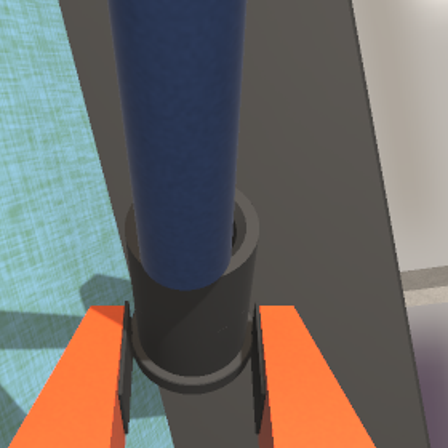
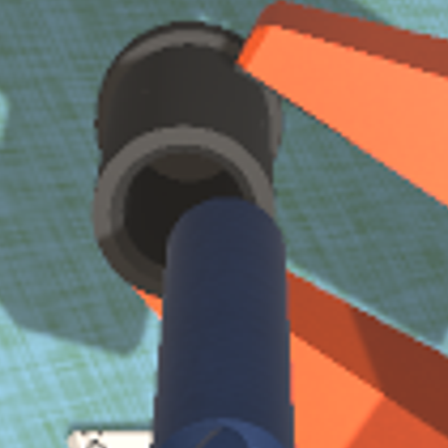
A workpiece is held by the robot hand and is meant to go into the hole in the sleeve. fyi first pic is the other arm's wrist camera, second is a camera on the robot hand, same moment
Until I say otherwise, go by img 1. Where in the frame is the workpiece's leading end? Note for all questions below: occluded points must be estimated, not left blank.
(185, 257)

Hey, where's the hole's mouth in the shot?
(191, 225)

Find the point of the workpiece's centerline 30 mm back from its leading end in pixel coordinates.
(180, 82)

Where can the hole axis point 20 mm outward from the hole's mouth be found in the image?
(191, 119)

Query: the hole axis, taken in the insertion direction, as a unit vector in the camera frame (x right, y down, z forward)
[0.00, 0.54, 0.84]

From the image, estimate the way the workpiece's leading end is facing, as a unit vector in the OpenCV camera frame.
[0.01, 0.54, 0.84]

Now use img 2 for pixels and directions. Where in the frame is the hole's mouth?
(183, 216)

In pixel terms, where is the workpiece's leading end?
(226, 249)

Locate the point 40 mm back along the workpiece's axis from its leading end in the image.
(223, 431)

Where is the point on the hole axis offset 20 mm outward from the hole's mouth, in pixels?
(179, 294)

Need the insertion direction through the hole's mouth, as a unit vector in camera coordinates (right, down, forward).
[0.03, -0.54, 0.84]

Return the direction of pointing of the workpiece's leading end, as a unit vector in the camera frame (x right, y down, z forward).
[0.04, -0.55, 0.83]

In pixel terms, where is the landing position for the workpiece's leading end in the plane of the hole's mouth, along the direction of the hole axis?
(226, 249)

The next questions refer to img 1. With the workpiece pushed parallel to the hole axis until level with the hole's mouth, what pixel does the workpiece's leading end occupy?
(185, 258)

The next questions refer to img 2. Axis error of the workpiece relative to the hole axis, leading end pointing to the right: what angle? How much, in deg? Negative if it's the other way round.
0

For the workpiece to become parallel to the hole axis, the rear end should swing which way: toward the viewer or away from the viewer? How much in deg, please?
Toward, 1°

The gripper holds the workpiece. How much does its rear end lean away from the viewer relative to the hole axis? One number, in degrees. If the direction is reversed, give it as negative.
1

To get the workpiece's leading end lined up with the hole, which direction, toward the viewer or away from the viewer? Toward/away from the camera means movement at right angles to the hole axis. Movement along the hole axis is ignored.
Toward

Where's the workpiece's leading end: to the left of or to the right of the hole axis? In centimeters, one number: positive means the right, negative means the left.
0.45

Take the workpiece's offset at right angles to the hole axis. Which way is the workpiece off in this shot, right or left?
It's off to the right.

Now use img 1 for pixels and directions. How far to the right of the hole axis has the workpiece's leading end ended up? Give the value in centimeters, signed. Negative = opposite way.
-0.09

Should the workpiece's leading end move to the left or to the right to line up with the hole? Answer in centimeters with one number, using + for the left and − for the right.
-0.09
